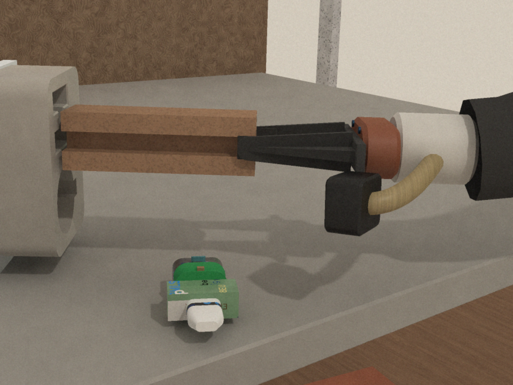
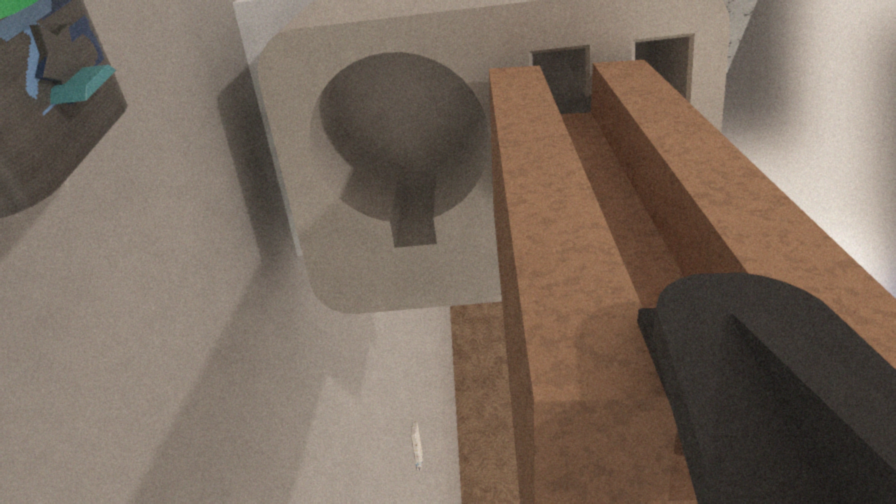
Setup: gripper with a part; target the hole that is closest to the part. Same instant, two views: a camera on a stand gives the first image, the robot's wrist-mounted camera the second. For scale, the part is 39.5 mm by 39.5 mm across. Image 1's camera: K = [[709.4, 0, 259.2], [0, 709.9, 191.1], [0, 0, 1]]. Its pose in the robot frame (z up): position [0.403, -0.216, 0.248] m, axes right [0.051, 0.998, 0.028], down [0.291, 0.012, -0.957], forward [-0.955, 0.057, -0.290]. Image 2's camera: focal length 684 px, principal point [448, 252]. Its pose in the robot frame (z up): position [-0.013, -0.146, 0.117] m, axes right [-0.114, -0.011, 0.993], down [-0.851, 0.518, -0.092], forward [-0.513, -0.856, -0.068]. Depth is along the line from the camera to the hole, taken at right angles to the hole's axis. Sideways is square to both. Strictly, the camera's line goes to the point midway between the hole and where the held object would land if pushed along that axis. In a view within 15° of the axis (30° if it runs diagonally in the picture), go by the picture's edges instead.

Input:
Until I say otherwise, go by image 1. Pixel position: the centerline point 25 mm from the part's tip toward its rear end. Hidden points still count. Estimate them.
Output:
[105, 137]
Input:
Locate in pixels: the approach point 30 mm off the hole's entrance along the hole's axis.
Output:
[105, 119]
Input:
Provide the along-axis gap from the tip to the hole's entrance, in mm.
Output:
4
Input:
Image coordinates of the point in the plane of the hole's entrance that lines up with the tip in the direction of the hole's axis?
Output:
[63, 136]
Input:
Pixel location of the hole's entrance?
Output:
[61, 118]
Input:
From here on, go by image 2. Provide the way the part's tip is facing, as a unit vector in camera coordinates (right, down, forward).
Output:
[0.02, -0.47, 0.88]
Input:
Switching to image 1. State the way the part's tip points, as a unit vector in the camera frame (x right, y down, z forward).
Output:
[-1.00, -0.03, 0.00]
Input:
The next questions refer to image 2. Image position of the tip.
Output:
[564, 138]
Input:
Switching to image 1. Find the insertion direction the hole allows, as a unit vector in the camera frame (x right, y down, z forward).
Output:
[-1.00, -0.02, -0.03]
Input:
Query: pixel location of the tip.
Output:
[69, 136]
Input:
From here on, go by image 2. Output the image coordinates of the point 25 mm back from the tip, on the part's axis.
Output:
[578, 172]
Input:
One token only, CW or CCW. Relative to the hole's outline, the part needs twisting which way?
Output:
CCW
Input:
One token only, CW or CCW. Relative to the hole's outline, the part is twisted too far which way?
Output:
CW
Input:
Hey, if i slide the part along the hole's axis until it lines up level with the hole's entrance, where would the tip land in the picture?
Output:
[562, 133]
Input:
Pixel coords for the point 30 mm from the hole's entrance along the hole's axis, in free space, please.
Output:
[635, 163]
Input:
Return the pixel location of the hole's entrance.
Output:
[610, 121]
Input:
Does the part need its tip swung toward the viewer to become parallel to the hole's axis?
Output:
Yes
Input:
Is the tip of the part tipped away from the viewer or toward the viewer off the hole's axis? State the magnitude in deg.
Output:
2° away
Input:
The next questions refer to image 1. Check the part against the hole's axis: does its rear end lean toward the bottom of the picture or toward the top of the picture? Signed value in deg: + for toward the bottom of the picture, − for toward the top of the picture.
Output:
1
